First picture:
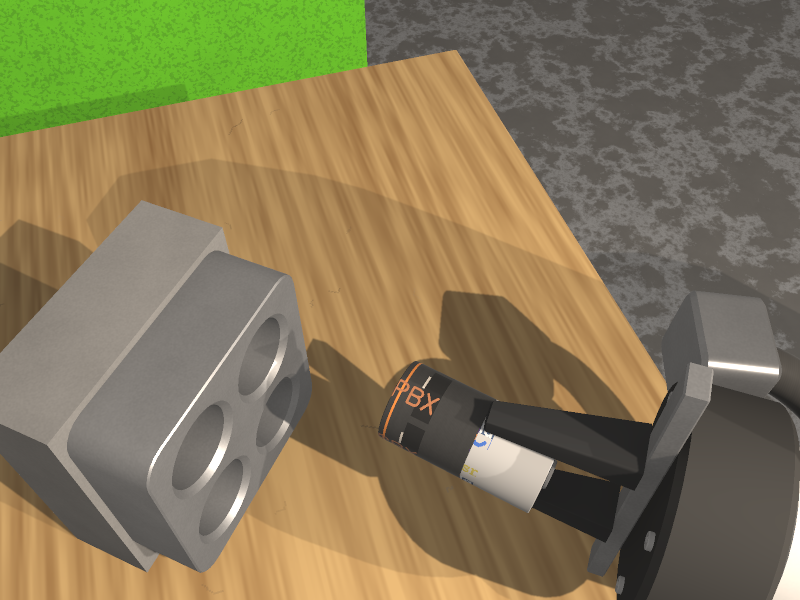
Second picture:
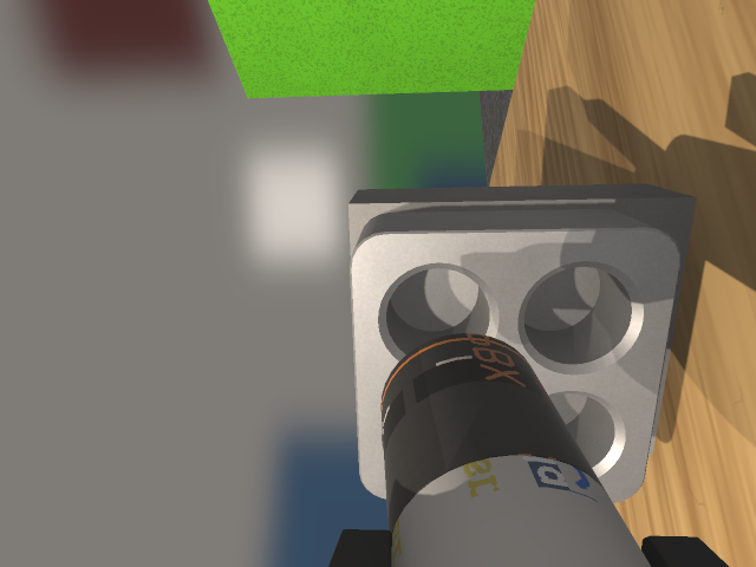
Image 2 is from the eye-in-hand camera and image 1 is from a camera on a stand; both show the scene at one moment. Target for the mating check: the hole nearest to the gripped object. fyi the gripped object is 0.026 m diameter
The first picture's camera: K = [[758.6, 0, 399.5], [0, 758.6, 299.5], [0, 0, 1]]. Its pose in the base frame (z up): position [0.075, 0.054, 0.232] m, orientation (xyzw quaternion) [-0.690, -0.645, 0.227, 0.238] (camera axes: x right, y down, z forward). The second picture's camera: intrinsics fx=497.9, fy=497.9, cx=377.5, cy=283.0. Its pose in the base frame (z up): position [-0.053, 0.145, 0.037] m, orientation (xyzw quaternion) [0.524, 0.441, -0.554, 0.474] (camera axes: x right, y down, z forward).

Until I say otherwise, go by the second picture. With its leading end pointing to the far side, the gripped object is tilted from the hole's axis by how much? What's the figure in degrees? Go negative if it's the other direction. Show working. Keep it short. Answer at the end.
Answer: If it were straight, the gripped object would be seen about 32° from end-on
It's seen about 37° from end-on
Its back end leans 37 - 32 = 5° to the far side, so its leading end points to the near side
Final answer: -5
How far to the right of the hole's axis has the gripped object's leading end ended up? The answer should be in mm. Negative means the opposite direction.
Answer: 1.5
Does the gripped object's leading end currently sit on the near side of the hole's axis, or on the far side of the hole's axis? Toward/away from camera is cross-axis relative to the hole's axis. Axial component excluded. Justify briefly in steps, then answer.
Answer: The second picture: leading end at (459, 402), hole at (438, 320)
The first picture: leading end at (397, 398), hole at (264, 358)
Let g be the gap along the axis, d the offset away from the second picture's camera, and s the offset to the right in the second picture
s ≈ 1.5 mm
In the second picture it looks 13.7 mm out along the axis: 0.39 g + 0.92 d - 0.01 s = 13.7
In the first picture it looks 42.4 mm out along the axis: 0.92 g - 0.12 d + 0.37 s = 42.4
Solving: g = 44.9 mm, d = -4.1 mm
Final answer: near side
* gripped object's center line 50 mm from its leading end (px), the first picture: (547, 473)
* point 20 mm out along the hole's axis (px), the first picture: (319, 379)
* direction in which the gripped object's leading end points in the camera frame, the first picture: [-0.88, -0.41, 0.22]
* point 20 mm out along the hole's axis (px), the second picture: (443, 356)
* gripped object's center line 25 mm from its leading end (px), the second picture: (497, 526)
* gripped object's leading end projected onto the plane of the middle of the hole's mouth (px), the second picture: (441, 305)
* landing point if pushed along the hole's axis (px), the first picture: (271, 350)
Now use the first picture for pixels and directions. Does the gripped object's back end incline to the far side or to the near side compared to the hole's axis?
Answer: far side
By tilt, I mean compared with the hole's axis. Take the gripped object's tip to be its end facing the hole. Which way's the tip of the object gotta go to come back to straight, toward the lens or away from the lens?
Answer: Away
